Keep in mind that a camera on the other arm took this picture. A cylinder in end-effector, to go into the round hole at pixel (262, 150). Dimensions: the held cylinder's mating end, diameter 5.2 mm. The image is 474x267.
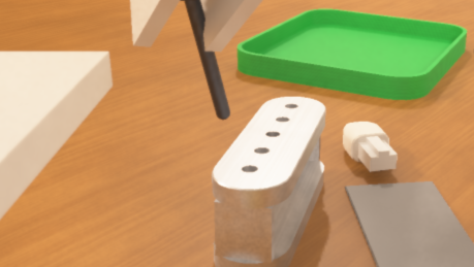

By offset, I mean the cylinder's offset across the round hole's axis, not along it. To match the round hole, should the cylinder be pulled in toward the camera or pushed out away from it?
Pulled in
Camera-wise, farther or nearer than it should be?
Farther
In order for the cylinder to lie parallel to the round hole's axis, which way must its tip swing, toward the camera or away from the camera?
Toward
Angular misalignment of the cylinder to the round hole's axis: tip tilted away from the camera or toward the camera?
Away
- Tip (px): [224, 118]
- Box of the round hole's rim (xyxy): [253, 147, 270, 154]
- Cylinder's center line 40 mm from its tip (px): [198, 21]
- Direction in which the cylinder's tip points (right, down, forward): [0.13, 0.83, 0.54]
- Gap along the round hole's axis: 3.2 mm
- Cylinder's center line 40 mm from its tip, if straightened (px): [222, 9]
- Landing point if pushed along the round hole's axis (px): [224, 126]
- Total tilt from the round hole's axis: 18 deg
